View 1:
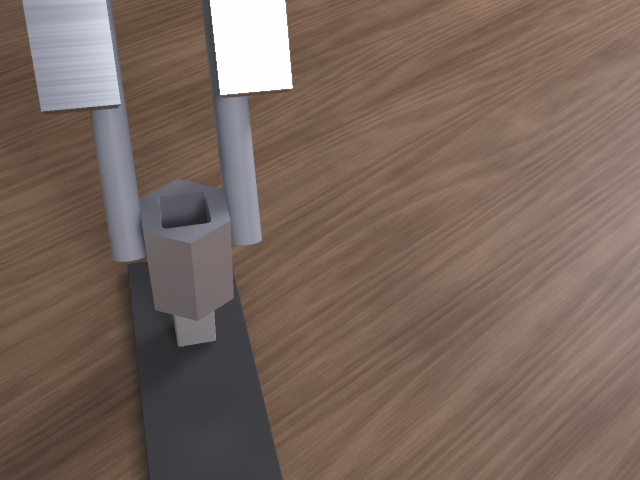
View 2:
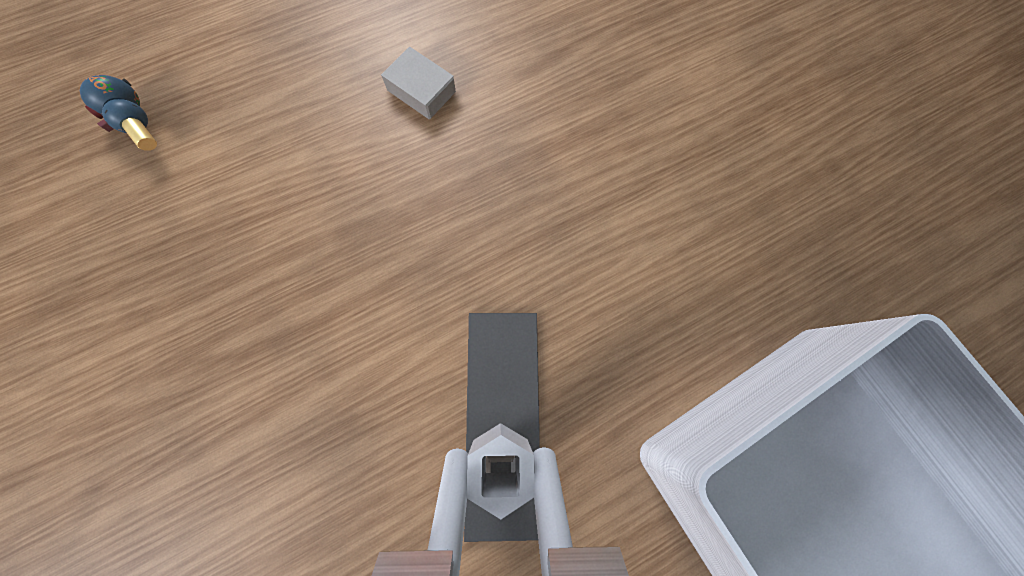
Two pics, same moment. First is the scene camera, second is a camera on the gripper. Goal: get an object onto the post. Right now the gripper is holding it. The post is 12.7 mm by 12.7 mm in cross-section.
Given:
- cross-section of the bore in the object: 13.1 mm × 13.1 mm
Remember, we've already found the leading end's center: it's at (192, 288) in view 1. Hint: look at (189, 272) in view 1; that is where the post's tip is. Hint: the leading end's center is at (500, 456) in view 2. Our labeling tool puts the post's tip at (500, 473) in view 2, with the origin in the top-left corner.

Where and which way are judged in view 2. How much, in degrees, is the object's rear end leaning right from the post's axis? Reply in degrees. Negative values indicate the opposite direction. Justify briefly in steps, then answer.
Leading end at (500, 456)
30 mm back along its center line: (500, 474)
If it were straight, that would be at (500, 474)
The difference has a component of 0.2 px right
At about 2.86 px/mm, that's 0.2 / 2.86 = 0.1 mm
Its rear end leans asin(0.1 / 30) = 0° that way
Answer: 0
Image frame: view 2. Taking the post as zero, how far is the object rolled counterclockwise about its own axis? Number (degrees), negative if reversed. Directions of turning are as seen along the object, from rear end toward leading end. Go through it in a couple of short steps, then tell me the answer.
Across its leading end, its midline runs from (473, 456) to (527, 455)
Matched to the post, that would run from (473, 456) to (527, 455)
So it's rolled about 0°
Answer: 0
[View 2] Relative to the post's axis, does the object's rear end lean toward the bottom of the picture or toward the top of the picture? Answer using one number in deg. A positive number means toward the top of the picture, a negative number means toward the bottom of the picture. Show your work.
Leading end at (500, 456)
30 mm back along its center line: (500, 474)
If it were straight, that would be at (500, 474)
The difference has a component of 0.0 px toward the top of the picture
At about 3.12 px/mm, that's 0.0 / 3.12 = 0.0 mm
Its rear end leans asin(0.0 / 30) = 0° that way
Answer: 0
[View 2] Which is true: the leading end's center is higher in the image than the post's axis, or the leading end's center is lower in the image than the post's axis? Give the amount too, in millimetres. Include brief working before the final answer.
Leading end at (500, 456), post at (500, 473)
Gap along the axis ≈ 0.2 mm
Pushed straight on, it lands at (500, 456)
Its miss has a component of 17.2 px toward the top of the picture
Scale that way ≈ 2.55 px/mm
Offset = 17.2 / 2.55 = 6.7 mm
Answer: 6.7 mm higher
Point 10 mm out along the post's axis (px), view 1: (186, 249)
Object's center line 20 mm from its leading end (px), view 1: (187, 240)
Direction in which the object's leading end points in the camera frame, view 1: [-0.05, 0.72, 0.70]
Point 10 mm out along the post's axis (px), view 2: (500, 479)
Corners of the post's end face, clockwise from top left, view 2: (488, 460), (512, 459), (513, 486), (488, 487)
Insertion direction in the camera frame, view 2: [-0.03, 0.23, 0.97]
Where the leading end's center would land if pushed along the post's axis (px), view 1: (192, 288)
